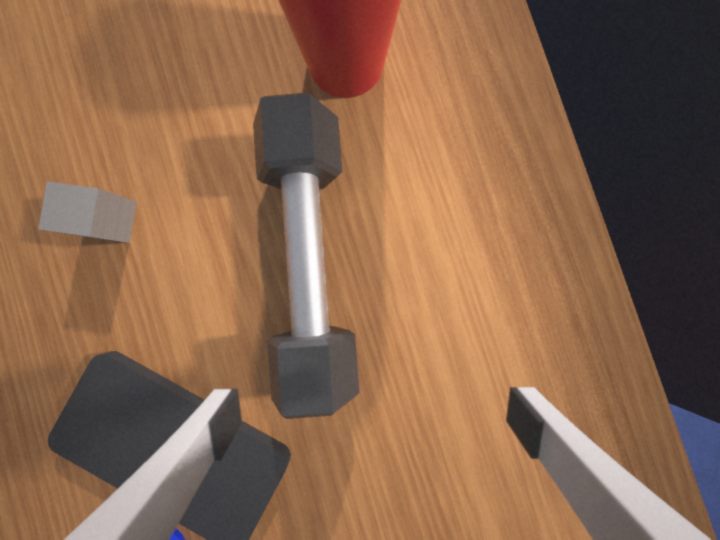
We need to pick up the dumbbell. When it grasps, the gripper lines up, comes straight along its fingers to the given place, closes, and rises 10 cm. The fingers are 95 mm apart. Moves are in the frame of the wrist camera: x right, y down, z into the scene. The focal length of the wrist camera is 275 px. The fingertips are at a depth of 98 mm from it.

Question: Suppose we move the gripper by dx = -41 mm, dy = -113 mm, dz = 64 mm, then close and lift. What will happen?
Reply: It slips out of the fingers as they lift.

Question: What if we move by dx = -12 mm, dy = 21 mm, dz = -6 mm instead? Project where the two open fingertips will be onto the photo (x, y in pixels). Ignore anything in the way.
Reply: (196, 475) and (480, 474)

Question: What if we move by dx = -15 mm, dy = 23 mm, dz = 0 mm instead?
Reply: (199, 468) and (465, 467)
